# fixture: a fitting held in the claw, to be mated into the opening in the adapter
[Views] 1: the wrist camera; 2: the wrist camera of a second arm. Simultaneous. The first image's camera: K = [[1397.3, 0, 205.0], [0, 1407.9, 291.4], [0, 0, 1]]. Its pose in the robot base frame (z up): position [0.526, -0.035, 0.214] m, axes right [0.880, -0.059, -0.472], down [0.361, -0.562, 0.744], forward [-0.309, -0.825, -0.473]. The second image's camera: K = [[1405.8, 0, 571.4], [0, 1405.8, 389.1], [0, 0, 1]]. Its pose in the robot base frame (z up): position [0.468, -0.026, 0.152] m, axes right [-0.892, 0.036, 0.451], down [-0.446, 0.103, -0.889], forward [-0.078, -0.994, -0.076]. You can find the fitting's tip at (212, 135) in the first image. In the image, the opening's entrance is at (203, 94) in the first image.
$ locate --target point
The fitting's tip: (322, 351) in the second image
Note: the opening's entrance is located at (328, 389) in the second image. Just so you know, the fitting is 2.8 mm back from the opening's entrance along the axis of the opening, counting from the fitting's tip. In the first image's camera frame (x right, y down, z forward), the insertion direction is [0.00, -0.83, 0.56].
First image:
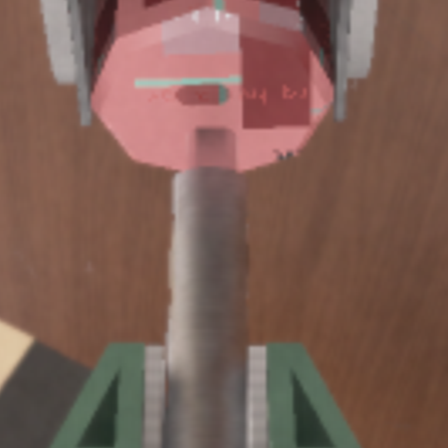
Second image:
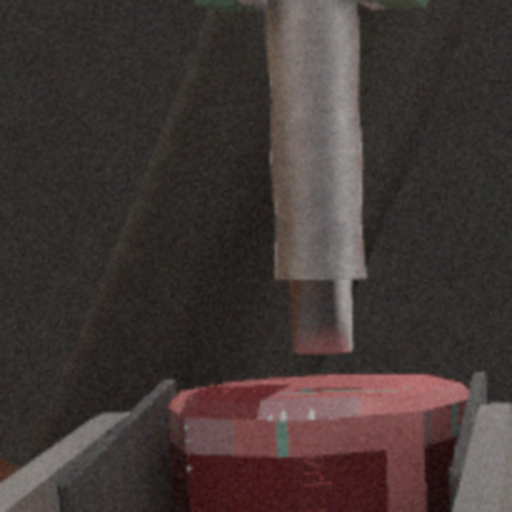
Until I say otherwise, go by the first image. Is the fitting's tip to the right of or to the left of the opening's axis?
right
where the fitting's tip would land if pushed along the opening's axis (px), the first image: (211, 114)
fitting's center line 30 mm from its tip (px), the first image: (206, 399)
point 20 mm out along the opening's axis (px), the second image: (316, 130)
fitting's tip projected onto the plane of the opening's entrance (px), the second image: (324, 385)
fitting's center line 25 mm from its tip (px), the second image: (312, 31)
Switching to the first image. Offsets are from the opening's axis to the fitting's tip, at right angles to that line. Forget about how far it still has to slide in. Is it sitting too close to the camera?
No
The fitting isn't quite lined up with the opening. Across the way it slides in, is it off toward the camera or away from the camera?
away
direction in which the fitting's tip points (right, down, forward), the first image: [0.02, -0.81, 0.59]
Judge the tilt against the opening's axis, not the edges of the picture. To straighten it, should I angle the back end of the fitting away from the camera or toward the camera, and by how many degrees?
Away from the camera, 2 degrees
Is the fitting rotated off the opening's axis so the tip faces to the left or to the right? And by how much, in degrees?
right, 1 degree
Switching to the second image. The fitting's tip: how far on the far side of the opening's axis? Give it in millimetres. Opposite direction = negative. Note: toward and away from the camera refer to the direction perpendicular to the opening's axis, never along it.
3
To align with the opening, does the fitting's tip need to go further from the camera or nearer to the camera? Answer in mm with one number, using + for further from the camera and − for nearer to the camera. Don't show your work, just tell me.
-3
